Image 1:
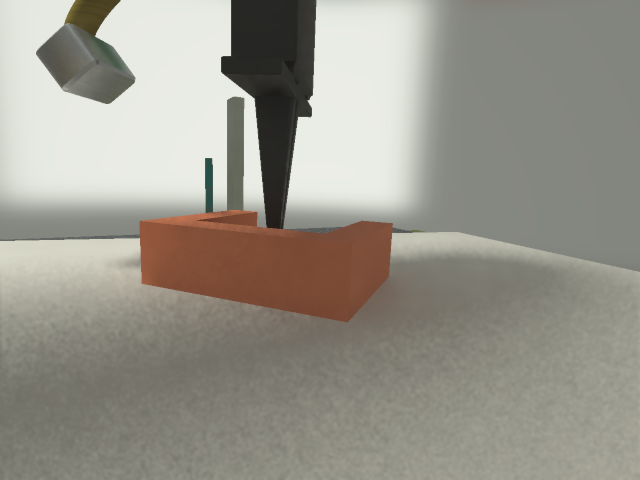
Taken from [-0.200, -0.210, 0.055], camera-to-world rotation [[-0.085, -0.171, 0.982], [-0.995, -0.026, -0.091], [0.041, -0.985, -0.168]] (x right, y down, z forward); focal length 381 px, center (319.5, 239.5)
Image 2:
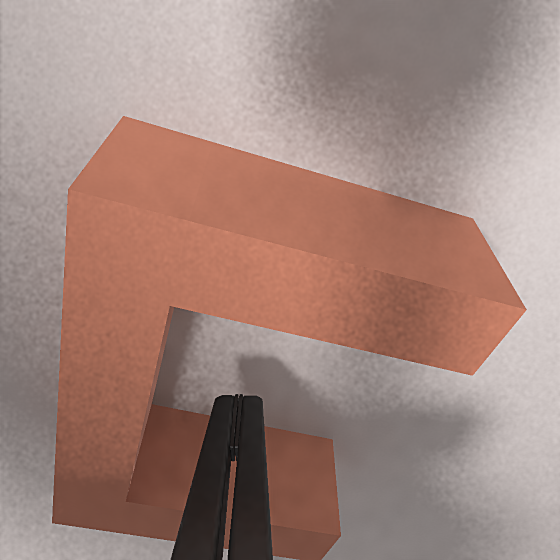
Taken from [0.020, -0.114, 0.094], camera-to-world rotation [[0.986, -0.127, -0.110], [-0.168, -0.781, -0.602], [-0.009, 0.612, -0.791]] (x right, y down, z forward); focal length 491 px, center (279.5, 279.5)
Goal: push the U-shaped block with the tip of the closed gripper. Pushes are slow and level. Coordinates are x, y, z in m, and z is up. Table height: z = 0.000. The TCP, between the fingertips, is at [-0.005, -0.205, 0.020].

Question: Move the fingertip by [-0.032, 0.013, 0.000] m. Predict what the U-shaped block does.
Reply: It slides along with almost no turn.
